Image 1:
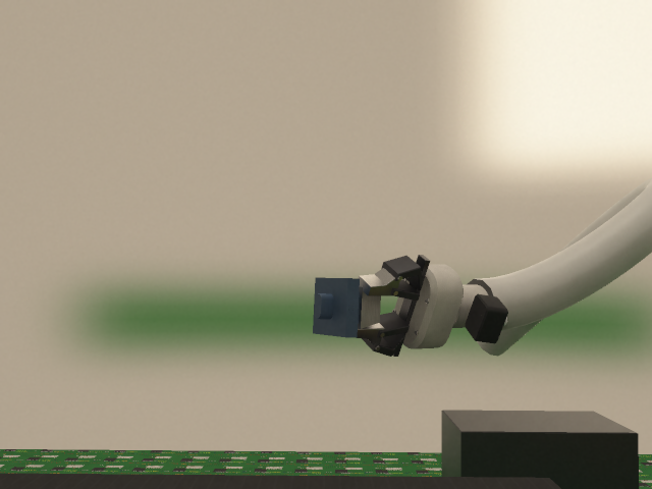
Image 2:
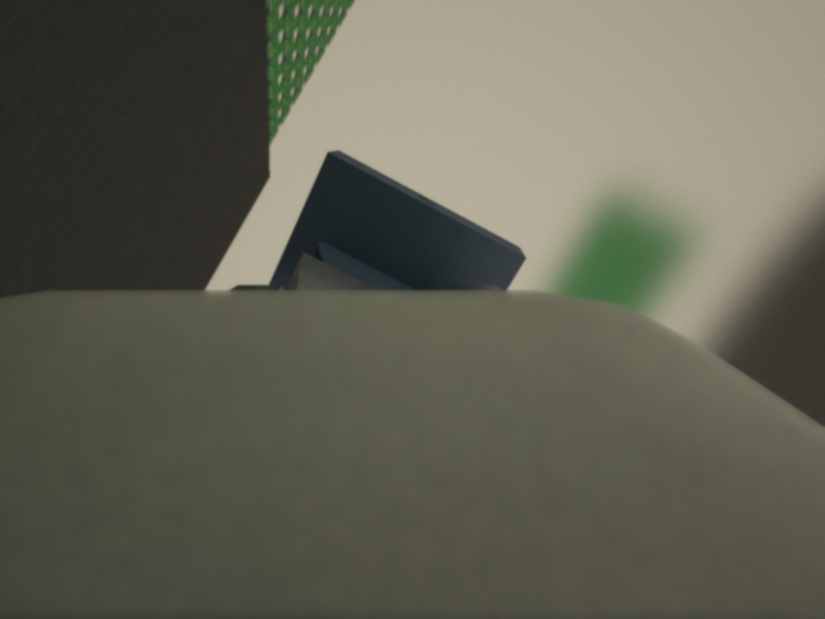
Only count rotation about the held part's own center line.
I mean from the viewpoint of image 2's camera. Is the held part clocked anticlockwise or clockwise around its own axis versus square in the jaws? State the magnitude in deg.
clockwise, 27 degrees
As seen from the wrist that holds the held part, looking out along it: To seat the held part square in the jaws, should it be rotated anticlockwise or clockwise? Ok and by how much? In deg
anticlockwise, 27 degrees
